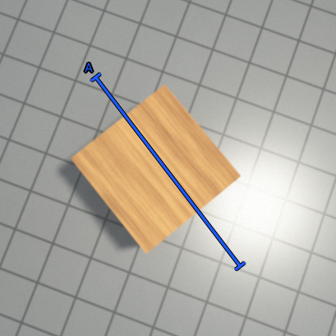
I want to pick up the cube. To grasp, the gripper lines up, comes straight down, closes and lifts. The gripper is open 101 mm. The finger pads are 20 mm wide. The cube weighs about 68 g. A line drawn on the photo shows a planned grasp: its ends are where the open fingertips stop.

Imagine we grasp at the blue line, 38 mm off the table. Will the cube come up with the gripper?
Yes.
